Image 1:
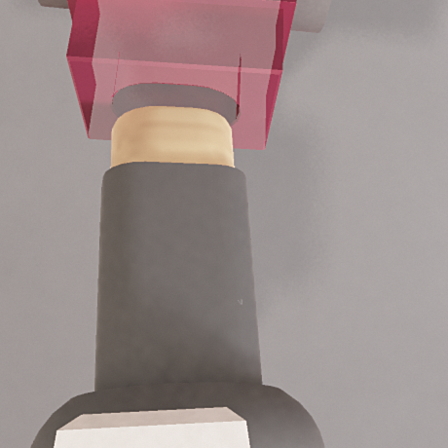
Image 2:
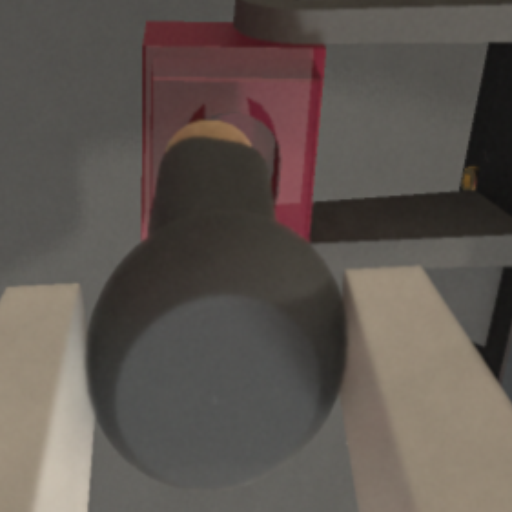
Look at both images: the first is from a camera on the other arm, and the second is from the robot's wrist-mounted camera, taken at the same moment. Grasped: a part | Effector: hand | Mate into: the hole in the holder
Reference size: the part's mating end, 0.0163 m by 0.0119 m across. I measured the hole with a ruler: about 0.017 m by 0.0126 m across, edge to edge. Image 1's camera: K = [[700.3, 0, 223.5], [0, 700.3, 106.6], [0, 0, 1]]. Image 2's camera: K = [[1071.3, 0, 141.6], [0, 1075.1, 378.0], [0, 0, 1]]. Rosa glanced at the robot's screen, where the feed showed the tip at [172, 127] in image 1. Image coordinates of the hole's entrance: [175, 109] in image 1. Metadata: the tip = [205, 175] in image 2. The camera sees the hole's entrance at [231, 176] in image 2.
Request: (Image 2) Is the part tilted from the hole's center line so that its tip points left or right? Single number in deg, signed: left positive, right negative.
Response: 0.4

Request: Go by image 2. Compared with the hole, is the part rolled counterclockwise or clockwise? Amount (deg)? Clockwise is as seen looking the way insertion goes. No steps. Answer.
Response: Clockwise, 9.0°

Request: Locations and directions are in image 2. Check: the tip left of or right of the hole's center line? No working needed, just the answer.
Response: Left

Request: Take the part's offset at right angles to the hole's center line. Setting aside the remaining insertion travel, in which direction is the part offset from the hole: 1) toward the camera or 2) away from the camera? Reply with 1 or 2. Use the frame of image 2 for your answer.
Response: 1

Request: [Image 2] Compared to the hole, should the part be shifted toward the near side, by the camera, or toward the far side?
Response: Toward the far side, 0.8 mm.

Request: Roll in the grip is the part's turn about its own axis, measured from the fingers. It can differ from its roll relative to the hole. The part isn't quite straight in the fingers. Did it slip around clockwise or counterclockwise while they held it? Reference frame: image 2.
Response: It slipped around clockwise, 13.5 degrees.

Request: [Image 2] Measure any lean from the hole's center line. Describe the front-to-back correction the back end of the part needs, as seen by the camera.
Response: Leaning toward the camera

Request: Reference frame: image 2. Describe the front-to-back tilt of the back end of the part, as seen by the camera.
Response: Leaning away from the camera

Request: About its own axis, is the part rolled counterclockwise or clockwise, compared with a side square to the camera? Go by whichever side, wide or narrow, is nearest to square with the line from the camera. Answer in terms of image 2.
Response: Clockwise
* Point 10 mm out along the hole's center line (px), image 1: [169, 178]
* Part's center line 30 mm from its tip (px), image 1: [177, 355]
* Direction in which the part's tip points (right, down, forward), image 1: [-0.06, -0.86, 0.50]
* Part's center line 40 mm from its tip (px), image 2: [214, 351]
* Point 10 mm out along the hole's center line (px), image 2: [233, 205]
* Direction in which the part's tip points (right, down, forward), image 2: [0.02, -0.60, 0.80]
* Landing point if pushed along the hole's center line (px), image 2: [205, 172]
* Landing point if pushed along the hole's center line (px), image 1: [172, 122]

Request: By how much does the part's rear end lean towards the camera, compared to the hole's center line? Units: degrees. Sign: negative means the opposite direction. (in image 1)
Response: 1.3
